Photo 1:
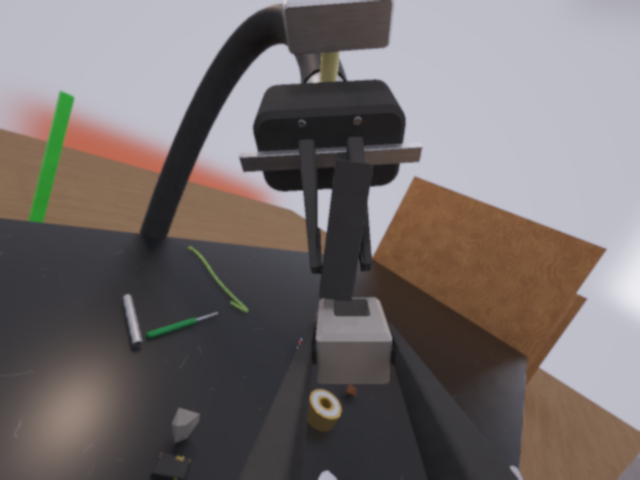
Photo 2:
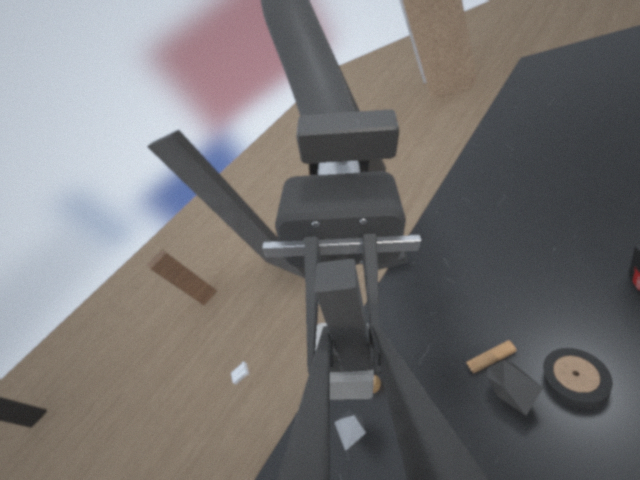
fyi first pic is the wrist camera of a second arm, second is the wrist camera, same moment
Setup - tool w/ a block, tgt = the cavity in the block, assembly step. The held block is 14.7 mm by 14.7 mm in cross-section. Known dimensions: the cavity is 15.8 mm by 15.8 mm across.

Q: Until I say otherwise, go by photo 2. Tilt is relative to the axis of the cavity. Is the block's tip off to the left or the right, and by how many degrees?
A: The right, 7°
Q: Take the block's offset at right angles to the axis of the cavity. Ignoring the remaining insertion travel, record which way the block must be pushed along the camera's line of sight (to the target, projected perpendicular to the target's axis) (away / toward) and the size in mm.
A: Away, 3 mm
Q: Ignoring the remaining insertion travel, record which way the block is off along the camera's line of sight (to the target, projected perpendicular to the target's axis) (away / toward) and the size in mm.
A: Toward, 3 mm
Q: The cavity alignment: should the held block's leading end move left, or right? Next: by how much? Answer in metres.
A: 0.007 m left
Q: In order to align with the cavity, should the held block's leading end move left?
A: yes
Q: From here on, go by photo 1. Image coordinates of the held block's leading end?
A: (335, 292)
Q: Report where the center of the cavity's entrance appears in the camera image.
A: (351, 307)
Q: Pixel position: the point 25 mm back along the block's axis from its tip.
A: (342, 239)
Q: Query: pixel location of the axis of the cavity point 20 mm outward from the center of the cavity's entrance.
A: (352, 265)
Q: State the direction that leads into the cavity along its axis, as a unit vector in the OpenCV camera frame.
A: [0.00, 0.96, 0.28]
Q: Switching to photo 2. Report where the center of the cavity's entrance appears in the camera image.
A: (342, 356)
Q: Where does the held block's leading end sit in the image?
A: (357, 356)
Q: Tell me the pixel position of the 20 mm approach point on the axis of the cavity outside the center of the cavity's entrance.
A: (340, 334)
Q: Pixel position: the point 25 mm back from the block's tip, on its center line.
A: (349, 326)
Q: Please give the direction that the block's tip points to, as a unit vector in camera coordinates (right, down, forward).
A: [0.19, 0.76, 0.62]
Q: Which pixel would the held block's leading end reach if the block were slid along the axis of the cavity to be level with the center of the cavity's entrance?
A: (357, 362)
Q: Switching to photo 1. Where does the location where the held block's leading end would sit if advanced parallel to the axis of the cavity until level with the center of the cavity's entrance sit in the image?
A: (335, 303)
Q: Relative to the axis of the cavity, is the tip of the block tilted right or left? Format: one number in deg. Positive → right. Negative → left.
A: -7
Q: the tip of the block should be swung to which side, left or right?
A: right
